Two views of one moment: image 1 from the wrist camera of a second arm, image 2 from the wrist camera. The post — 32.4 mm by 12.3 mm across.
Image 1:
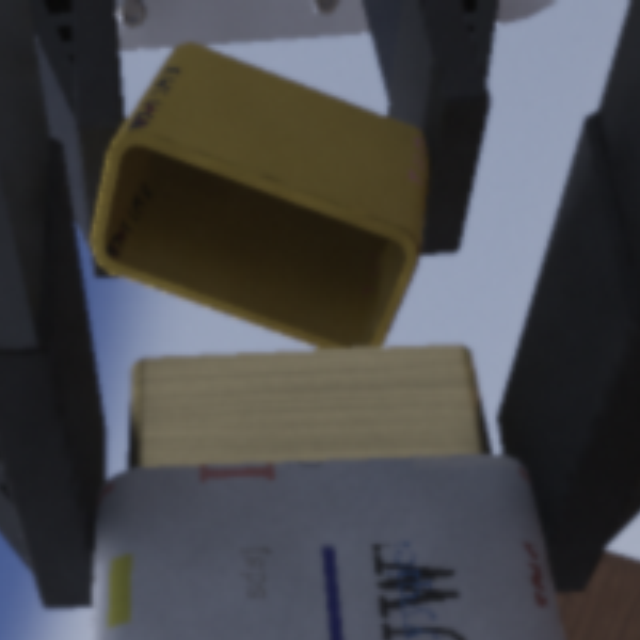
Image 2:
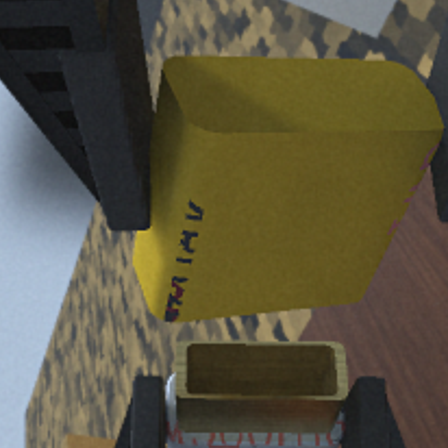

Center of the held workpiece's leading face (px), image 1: [251, 252]
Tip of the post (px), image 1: [298, 403]
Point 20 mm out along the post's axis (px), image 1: [288, 276]
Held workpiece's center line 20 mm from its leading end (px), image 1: [274, 185]
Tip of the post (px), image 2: [261, 369]
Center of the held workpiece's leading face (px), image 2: [251, 276]
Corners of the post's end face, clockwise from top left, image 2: [176, 339], [344, 342], [349, 399], [174, 398]
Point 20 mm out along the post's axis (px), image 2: [270, 314]
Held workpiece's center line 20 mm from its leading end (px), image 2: [285, 172]
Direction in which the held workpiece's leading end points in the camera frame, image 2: [-0.21, 0.62, 0.76]
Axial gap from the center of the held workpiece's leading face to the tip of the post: 27.7 mm
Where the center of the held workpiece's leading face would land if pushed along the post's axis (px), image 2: [241, 359]
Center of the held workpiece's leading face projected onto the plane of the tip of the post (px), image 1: [261, 422]
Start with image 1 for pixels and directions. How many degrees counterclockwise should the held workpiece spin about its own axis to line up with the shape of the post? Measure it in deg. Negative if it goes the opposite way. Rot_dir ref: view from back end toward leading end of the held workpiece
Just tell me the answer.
-17
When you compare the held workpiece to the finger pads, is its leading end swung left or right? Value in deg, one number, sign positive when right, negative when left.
-13
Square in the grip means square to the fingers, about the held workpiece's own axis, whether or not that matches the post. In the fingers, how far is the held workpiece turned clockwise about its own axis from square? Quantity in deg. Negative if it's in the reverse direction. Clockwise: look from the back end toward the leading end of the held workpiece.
-18
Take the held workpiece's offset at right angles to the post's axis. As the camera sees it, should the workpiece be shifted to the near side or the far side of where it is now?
the near side
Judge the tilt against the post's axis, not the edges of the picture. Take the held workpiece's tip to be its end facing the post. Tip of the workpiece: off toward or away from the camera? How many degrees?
Toward, 13°
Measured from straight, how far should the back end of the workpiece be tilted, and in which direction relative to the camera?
13°, toward the camera
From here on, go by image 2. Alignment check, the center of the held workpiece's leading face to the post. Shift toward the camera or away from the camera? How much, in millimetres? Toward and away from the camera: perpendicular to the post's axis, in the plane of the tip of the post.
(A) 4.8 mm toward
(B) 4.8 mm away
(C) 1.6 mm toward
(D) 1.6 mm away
C
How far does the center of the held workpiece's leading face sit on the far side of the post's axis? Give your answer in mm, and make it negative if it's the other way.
1.6
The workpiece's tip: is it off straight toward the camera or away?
Toward, by 13°.
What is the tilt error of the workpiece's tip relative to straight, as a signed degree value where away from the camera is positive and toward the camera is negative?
-13°
